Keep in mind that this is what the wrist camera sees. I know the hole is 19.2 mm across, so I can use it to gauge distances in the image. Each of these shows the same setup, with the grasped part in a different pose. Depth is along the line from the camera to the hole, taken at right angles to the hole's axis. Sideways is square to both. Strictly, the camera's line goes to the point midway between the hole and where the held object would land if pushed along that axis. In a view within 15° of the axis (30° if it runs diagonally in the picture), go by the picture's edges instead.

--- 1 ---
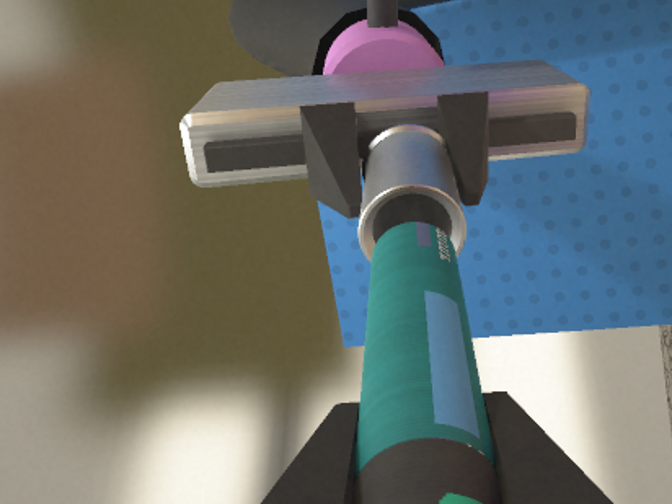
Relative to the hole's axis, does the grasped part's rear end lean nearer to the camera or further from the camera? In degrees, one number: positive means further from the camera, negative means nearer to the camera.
0.0
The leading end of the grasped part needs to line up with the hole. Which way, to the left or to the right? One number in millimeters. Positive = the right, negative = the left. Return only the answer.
0.0
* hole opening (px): (412, 234)

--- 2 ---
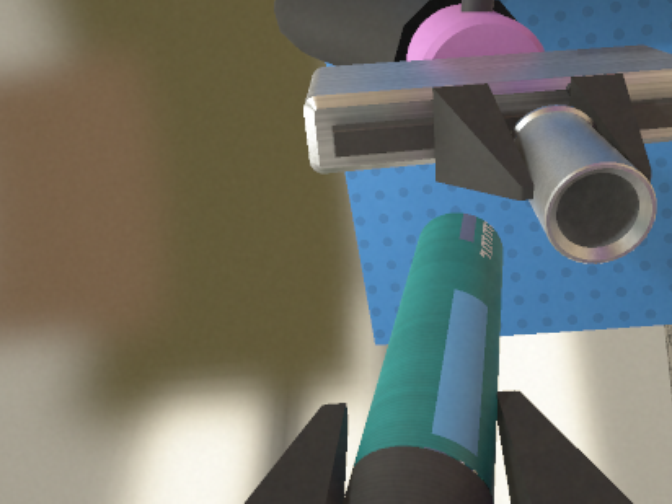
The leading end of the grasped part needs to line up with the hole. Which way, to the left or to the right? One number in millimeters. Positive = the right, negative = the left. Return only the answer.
30.9
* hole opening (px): (601, 215)

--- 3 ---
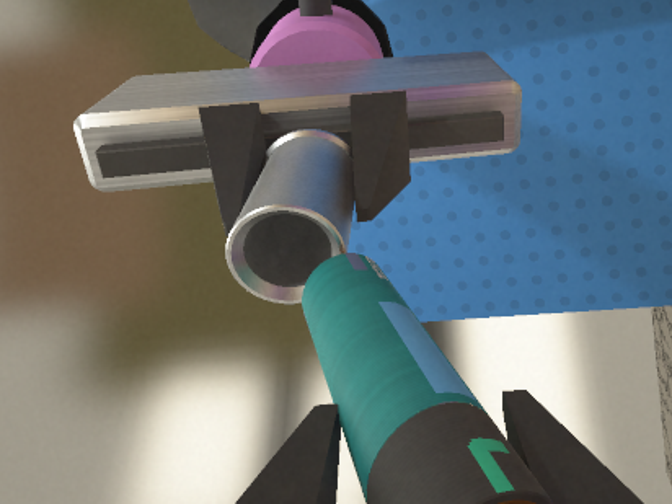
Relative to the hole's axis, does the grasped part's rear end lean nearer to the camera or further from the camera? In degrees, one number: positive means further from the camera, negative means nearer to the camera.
-17.4
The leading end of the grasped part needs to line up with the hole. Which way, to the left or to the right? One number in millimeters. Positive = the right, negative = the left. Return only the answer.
-13.9
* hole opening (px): (286, 257)

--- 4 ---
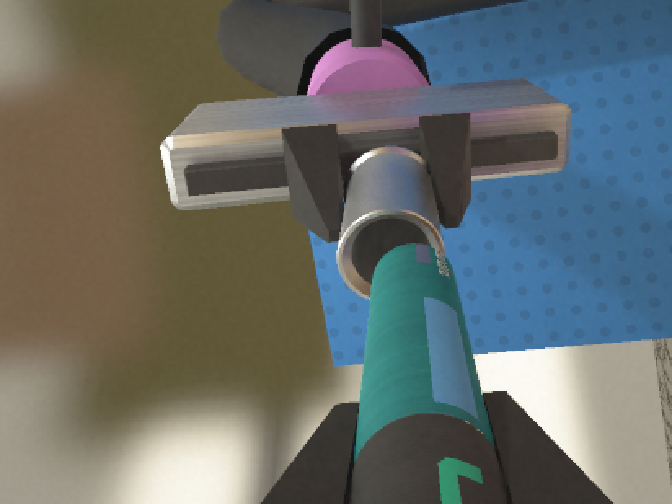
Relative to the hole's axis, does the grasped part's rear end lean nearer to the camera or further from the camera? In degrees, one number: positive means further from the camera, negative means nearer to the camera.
-7.5
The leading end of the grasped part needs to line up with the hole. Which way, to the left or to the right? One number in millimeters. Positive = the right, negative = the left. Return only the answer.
-4.8
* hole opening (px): (391, 258)

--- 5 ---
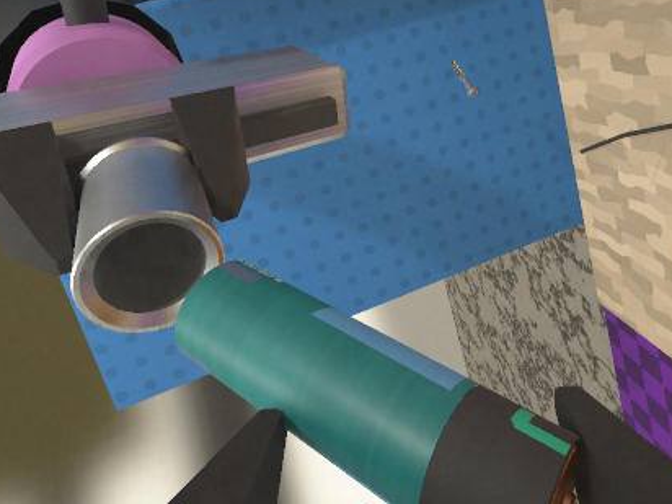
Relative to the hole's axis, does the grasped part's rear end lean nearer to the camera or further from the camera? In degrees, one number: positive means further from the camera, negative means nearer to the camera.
1.5
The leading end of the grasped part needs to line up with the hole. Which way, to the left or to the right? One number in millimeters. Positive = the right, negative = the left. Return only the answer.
-9.7
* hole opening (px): (153, 274)

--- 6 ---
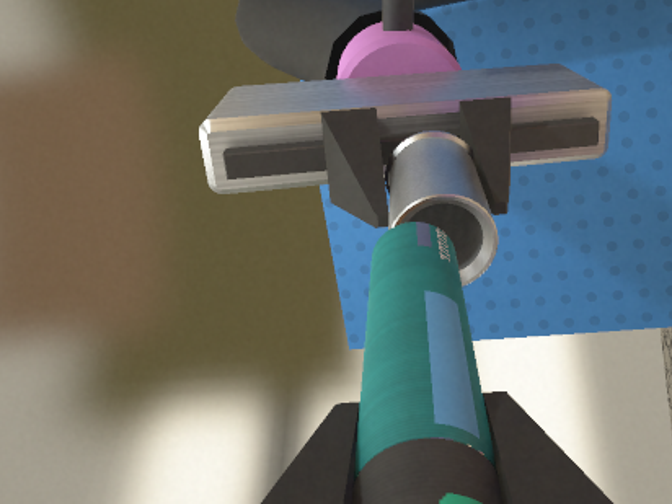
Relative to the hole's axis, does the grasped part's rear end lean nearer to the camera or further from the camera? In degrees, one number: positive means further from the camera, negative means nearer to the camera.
0.0
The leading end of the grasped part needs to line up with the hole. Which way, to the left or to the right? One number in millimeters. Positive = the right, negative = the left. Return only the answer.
6.9
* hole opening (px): (443, 244)

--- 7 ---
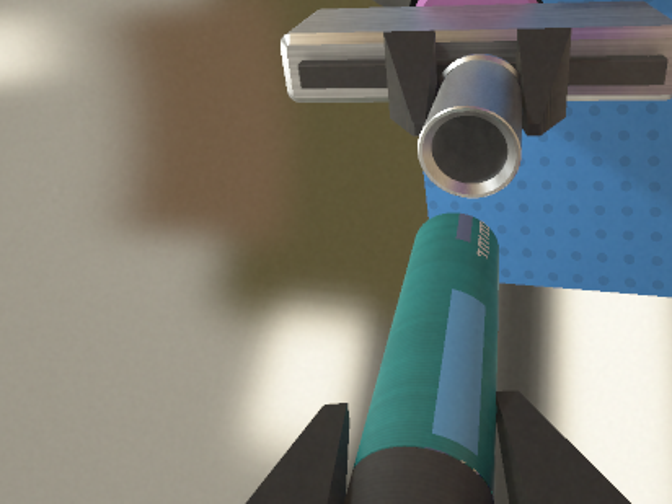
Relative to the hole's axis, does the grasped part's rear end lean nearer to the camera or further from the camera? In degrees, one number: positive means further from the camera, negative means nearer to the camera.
-1.7
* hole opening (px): (468, 154)

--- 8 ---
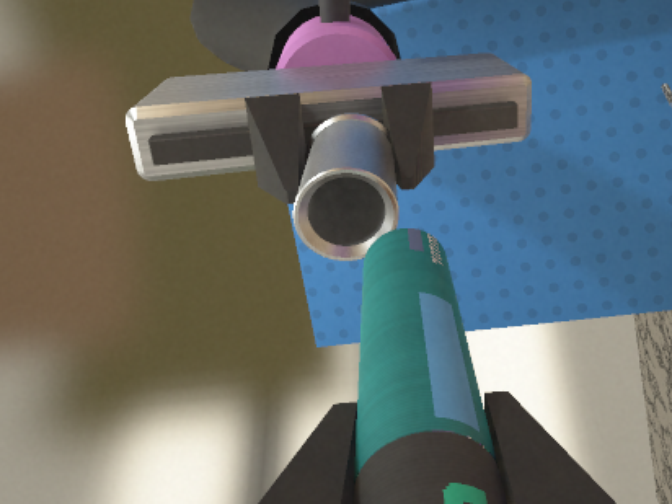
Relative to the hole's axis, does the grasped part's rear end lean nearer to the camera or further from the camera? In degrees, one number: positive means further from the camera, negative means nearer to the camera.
-2.3
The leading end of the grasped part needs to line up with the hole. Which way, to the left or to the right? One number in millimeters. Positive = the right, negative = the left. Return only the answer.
-13.5
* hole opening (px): (346, 216)
